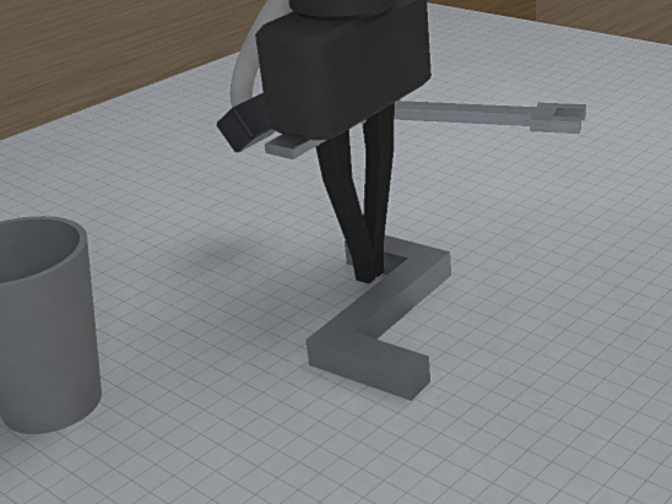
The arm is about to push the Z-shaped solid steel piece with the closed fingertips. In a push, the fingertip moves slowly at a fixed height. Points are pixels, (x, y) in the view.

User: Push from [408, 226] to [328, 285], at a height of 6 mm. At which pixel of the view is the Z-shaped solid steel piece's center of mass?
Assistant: [383, 305]

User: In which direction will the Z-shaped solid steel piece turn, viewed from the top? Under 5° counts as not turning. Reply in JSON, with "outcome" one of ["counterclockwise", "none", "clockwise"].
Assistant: {"outcome": "counterclockwise"}
